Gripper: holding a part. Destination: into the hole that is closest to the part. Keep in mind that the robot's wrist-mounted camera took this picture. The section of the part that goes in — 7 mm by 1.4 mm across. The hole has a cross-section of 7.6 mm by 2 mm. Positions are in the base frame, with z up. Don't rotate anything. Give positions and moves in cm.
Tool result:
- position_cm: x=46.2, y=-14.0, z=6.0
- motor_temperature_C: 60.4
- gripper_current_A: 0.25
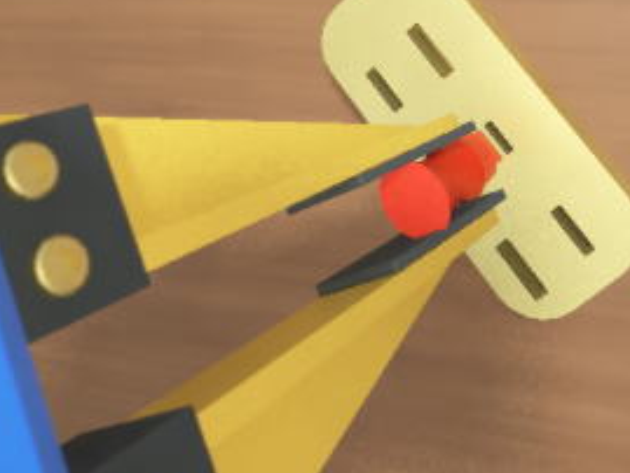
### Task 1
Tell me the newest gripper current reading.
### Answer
0.25 A
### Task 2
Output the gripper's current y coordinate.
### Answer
-14.0
